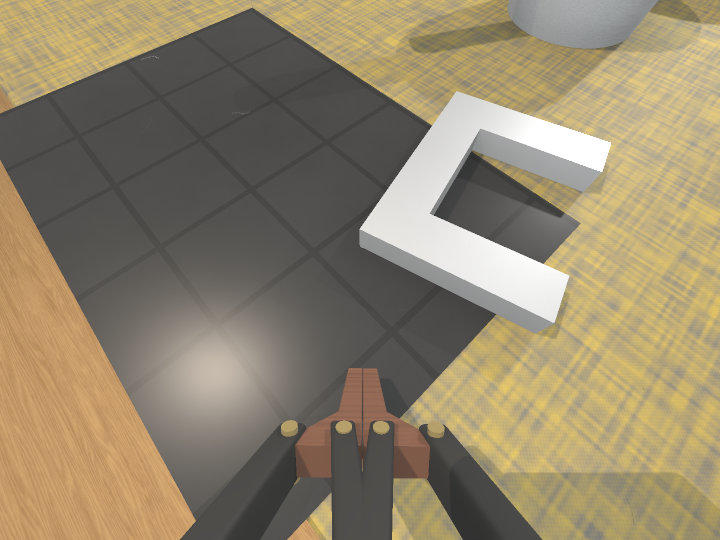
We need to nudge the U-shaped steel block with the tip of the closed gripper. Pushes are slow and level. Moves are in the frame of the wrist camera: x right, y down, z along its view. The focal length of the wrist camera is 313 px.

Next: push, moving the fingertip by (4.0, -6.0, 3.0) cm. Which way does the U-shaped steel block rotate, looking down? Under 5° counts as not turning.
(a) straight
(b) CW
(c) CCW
a
